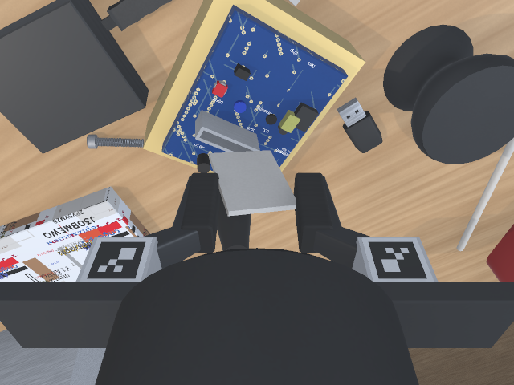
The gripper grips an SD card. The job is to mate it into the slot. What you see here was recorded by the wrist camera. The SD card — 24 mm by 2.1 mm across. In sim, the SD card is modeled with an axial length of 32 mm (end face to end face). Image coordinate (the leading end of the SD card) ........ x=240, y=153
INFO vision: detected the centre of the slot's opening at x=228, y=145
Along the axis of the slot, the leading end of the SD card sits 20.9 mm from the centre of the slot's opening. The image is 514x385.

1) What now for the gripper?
Tilt the SD card's back end 9° to the left, pivoting on its leading end. Turn it 23° clockwise, as seen from its back end. Shift the SD card 4.2 mm to the left and 9.9 mm further from the camera. Then slide it straight in.
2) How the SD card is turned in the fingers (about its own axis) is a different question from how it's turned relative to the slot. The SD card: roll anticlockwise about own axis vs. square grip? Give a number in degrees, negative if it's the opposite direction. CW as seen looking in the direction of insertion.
-8
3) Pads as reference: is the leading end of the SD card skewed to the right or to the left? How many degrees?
16° left
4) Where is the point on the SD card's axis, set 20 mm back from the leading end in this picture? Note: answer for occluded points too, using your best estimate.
x=254, y=186
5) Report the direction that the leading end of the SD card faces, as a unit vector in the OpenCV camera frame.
[-0.28, -0.65, 0.71]
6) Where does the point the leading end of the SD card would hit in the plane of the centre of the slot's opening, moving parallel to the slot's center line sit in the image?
x=235, y=124
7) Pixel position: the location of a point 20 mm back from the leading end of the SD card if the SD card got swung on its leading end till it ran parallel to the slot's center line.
x=245, y=187
